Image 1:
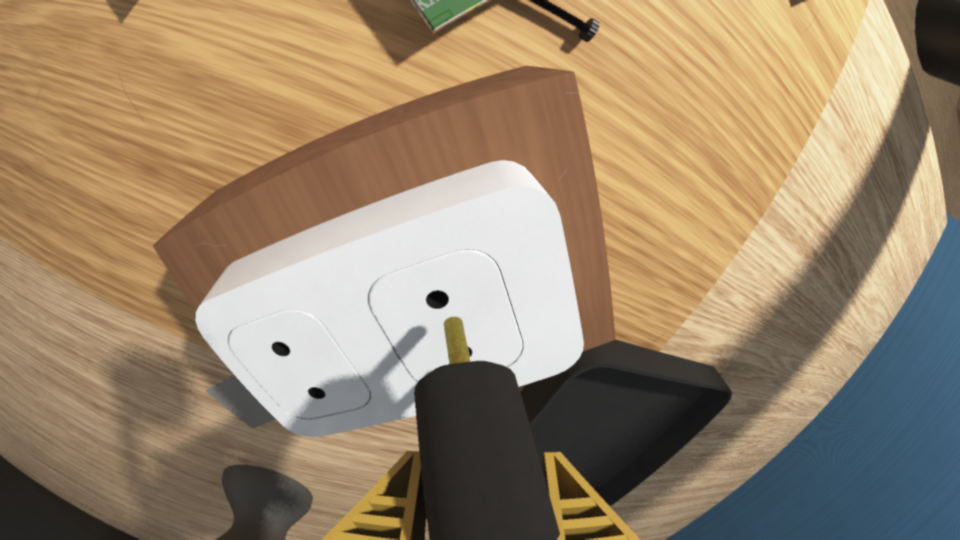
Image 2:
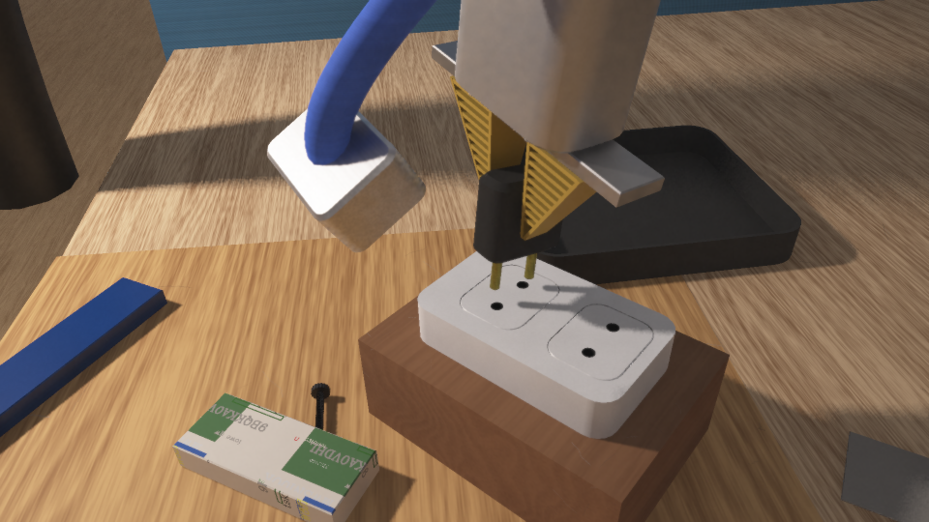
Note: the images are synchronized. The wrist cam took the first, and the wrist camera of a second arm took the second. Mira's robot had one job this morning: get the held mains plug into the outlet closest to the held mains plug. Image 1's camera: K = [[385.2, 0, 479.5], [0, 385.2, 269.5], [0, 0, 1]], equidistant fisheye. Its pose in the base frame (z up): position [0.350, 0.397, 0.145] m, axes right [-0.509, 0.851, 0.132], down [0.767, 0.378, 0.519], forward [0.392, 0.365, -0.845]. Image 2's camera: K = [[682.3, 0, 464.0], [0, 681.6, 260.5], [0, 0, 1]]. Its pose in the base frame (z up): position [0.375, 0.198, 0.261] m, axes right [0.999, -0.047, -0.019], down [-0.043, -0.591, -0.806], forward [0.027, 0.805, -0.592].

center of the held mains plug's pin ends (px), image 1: (454, 348)
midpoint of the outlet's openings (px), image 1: (450, 328)
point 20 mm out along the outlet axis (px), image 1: (457, 387)
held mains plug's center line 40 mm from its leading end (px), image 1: (483, 509)
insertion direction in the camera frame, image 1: [-0.13, -0.52, 0.84]
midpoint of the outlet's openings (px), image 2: (510, 295)
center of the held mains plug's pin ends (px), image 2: (511, 282)
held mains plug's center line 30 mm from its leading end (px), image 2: (519, 221)
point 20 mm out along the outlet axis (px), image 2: (511, 258)
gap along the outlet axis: 6 mm
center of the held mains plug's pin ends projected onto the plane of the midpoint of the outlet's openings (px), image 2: (511, 293)
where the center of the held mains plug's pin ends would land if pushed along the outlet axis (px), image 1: (452, 331)
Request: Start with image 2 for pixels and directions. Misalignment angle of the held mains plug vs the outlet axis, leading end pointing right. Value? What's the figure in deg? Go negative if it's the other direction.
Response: -5
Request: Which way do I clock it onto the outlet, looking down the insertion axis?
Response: Counterclockwise
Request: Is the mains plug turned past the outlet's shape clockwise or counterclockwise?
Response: clockwise
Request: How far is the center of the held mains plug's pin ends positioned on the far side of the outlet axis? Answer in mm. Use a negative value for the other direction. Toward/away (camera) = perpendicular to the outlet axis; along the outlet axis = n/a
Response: 1
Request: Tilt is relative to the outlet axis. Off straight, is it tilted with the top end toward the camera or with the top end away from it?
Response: Top away
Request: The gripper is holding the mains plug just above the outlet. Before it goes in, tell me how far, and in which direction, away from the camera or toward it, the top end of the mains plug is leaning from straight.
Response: 7 degrees, away from the camera
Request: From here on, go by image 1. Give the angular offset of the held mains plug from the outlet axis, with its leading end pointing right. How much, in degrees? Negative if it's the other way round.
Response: -2
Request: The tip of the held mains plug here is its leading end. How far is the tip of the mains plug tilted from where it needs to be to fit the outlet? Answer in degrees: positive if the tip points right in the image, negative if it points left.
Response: -2°
